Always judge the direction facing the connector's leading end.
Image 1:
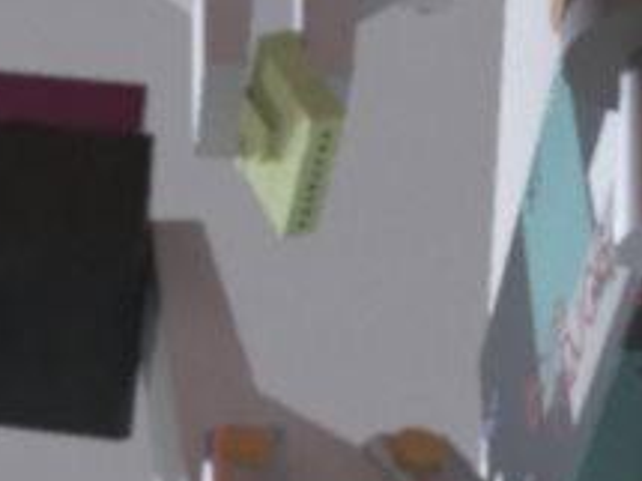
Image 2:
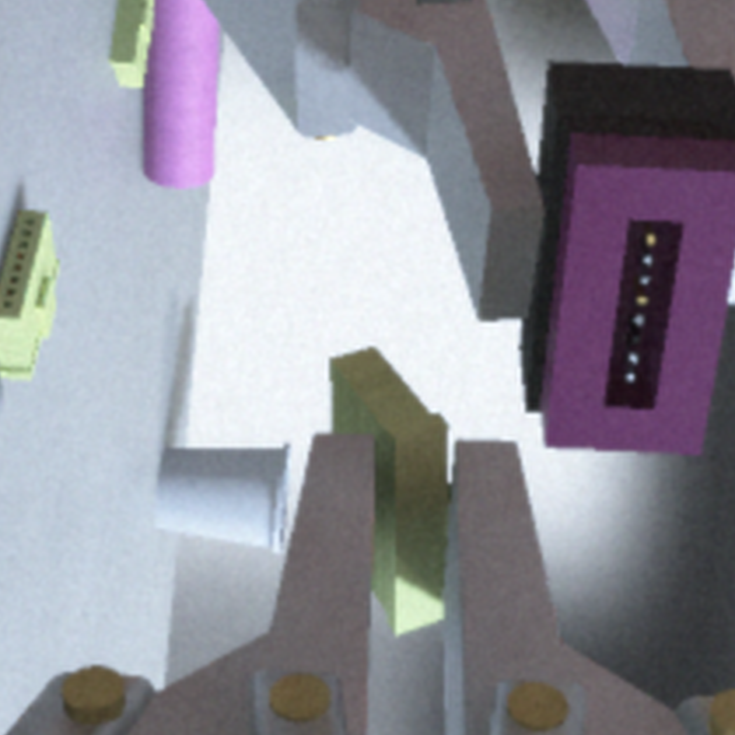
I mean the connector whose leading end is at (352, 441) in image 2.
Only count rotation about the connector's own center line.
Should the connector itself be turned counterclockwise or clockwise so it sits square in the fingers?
counterclockwise
